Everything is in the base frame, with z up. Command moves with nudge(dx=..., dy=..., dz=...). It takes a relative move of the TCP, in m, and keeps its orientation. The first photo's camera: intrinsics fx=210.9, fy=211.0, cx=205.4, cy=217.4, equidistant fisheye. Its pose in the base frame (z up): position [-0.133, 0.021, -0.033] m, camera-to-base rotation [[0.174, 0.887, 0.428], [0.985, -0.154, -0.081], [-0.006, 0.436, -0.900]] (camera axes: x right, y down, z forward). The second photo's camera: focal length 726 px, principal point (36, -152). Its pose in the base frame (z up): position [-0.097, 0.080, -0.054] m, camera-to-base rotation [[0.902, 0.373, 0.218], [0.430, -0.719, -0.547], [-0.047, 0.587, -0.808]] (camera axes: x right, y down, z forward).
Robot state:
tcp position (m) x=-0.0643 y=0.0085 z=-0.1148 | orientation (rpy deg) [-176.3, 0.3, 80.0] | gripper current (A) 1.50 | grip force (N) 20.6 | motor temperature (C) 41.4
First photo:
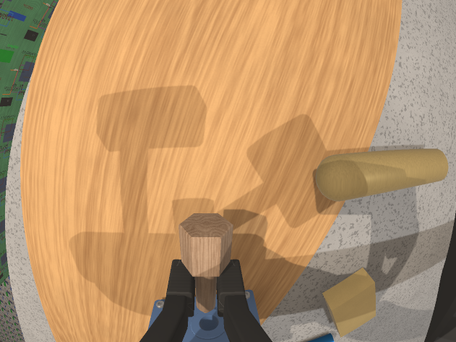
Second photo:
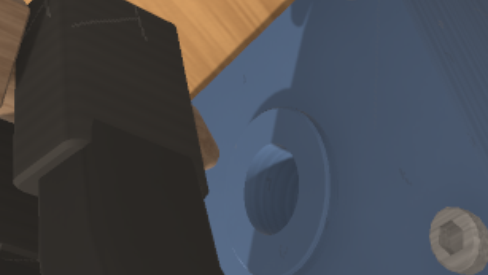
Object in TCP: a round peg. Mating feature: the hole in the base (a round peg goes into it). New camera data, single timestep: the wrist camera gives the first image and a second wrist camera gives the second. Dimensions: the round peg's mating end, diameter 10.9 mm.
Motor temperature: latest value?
41.4 C
